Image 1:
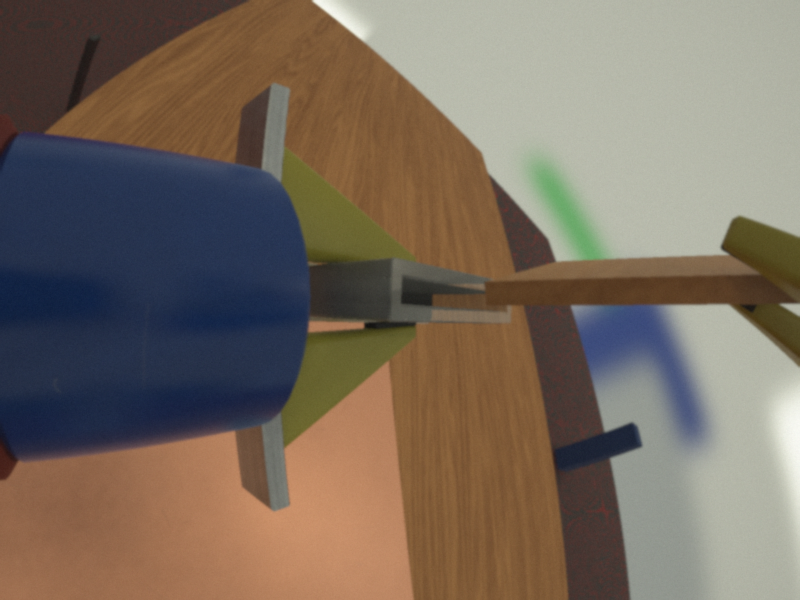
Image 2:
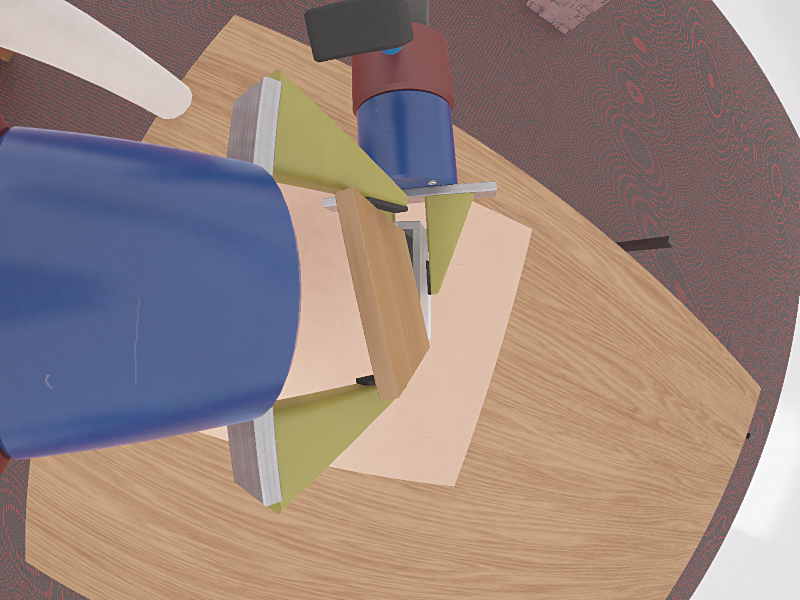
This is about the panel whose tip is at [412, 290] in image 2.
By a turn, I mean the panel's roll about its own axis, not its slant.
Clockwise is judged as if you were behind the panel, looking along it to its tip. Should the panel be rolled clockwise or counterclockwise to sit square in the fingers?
Clockwise
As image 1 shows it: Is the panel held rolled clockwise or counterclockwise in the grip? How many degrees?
13 deg counterclockwise
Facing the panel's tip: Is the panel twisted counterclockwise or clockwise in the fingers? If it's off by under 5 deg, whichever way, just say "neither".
Clockwise
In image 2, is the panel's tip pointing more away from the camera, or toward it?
Away
